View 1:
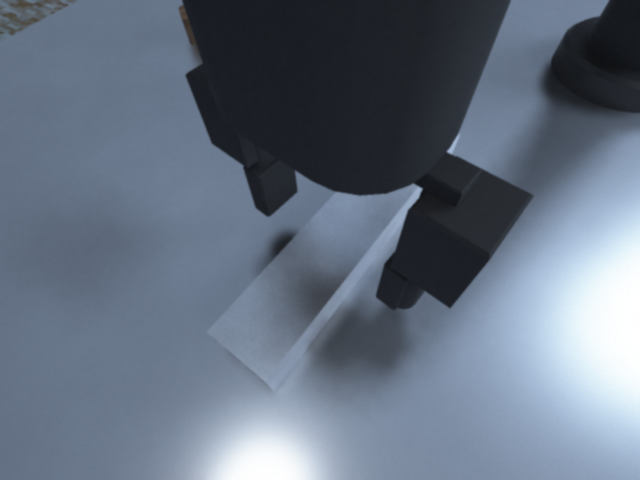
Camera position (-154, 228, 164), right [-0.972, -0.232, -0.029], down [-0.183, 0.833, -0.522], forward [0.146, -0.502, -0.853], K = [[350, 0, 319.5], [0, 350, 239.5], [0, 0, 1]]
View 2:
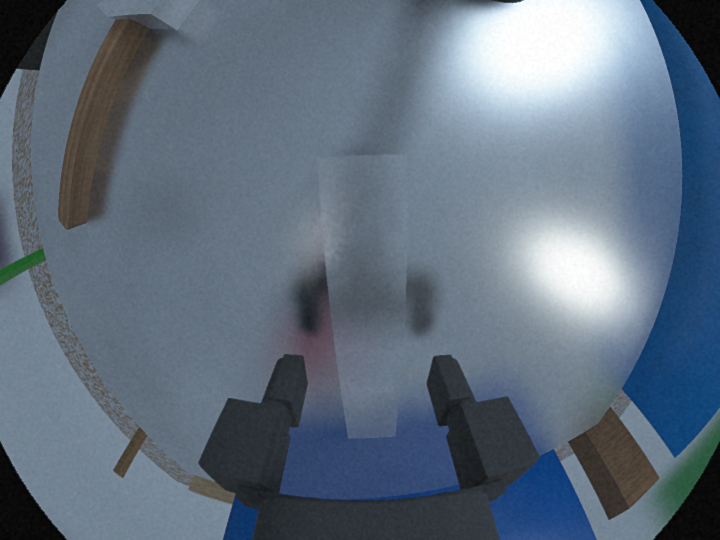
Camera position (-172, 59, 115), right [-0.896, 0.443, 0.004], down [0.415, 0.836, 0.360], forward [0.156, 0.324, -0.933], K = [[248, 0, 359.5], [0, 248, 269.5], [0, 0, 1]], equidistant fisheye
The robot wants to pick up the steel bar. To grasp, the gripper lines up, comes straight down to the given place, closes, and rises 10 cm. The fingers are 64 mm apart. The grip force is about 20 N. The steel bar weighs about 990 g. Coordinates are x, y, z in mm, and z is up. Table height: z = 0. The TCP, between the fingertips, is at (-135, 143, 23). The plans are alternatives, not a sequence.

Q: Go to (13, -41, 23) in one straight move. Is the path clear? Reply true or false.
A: false

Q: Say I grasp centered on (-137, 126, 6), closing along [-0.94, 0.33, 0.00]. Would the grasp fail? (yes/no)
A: no
